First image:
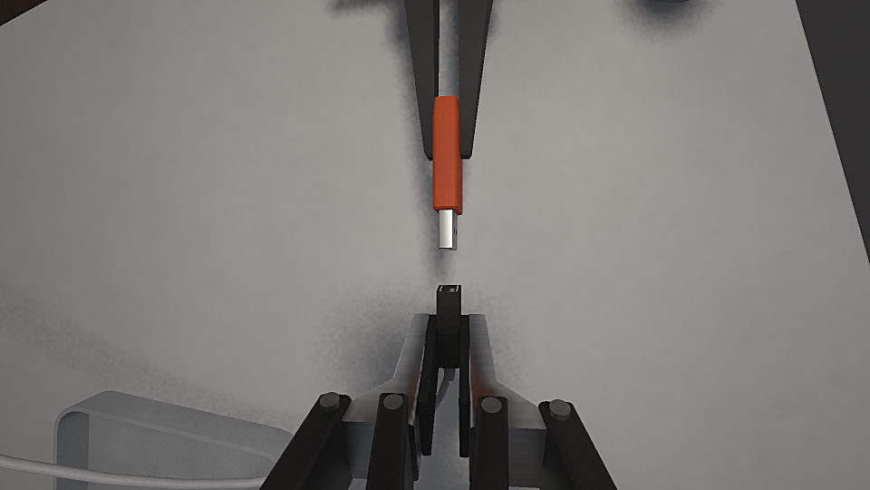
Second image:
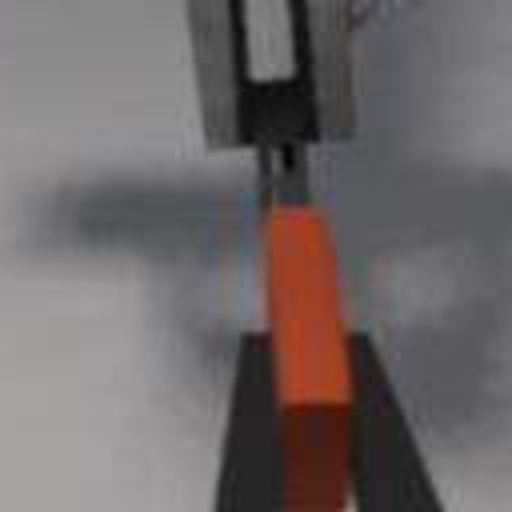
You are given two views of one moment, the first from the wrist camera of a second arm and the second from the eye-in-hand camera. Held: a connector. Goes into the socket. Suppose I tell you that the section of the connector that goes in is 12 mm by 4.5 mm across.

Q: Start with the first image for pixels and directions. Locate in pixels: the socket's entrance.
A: [449, 288]
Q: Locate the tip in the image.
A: [448, 249]
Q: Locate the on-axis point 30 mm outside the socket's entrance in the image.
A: [448, 195]
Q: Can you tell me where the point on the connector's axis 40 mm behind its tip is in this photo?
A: [448, 126]
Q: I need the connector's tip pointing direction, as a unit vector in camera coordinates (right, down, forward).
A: [0.00, 1.00, -0.06]
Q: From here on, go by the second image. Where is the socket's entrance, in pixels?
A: [283, 180]
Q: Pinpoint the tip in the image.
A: [288, 209]
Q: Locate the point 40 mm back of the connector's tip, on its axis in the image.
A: [311, 413]
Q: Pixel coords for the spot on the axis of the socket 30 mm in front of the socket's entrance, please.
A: [295, 284]
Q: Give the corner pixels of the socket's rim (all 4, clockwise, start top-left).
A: [264, 143], [296, 141], [302, 217], [270, 219]
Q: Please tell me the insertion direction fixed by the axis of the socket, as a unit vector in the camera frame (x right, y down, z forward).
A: [0.01, -0.24, 0.97]
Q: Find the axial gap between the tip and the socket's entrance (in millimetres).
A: 13 mm
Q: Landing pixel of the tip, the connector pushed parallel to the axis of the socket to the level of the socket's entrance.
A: [283, 170]
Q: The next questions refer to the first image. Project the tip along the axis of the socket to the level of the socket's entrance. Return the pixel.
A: [448, 289]
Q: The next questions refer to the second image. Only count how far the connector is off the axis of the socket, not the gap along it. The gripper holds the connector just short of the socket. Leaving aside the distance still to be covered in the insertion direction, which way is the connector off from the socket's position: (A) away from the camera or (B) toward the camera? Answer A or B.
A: B
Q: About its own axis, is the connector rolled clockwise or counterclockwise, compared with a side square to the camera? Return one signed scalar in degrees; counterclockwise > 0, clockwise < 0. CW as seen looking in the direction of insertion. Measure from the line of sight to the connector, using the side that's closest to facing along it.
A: -6.7
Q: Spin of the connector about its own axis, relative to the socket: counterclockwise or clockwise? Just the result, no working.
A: Clockwise
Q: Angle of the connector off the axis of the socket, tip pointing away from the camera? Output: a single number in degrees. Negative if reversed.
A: -6.4
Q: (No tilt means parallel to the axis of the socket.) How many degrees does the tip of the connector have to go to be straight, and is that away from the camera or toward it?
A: 6.4°, away from the camera
